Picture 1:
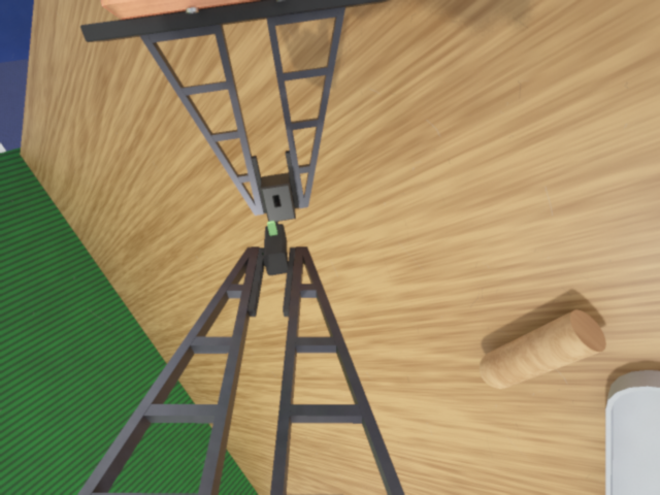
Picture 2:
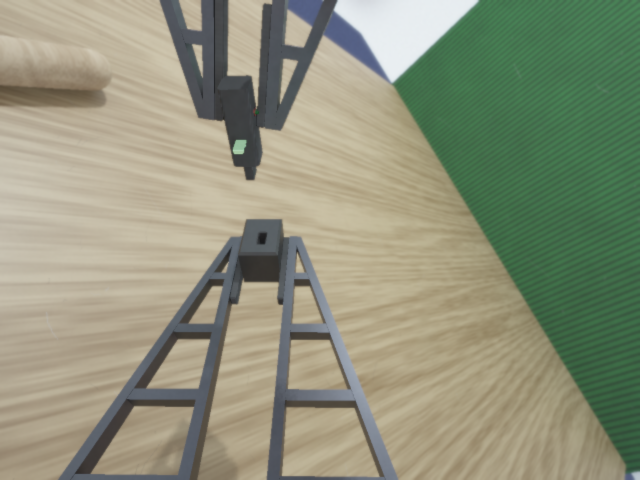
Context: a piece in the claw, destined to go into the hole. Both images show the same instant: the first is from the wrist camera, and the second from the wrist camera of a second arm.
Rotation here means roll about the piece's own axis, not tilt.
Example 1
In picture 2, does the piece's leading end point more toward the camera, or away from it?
away
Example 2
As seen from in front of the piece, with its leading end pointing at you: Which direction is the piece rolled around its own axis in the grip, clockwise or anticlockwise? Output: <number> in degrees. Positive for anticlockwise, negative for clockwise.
-5.7
